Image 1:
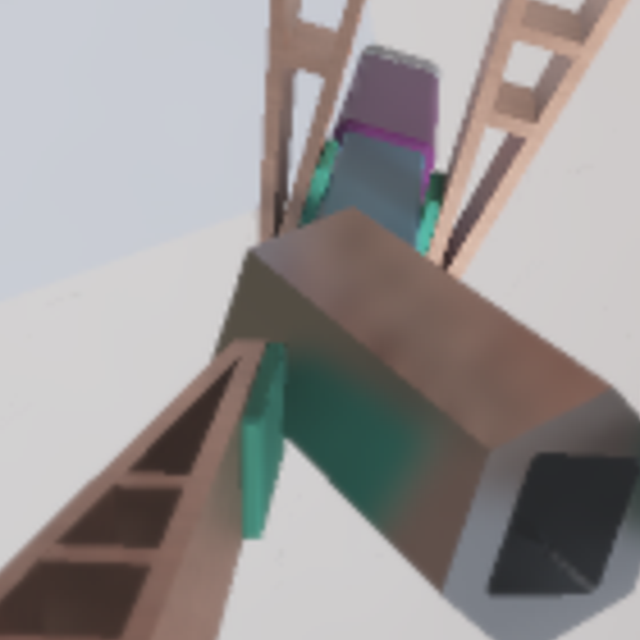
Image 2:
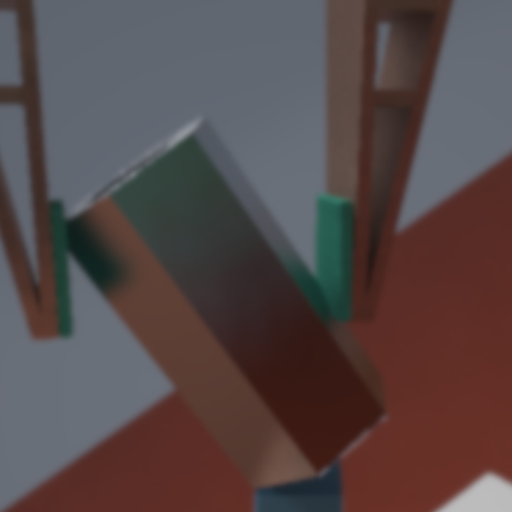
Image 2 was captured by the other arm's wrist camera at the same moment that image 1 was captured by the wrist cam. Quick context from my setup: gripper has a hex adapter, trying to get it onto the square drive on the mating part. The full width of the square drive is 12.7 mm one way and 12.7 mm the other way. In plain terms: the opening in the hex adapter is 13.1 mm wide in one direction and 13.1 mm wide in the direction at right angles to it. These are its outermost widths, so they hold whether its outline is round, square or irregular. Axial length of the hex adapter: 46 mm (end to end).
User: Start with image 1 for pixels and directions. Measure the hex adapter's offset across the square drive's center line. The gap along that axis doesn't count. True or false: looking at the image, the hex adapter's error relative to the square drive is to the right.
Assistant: False
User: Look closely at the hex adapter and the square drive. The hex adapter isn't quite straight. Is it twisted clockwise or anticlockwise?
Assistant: clockwise
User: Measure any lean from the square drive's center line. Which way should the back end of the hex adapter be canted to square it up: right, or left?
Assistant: It should be canted left.
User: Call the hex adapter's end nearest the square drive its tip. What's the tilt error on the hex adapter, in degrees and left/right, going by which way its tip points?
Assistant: 33.8° left
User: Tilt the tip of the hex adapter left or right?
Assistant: Right
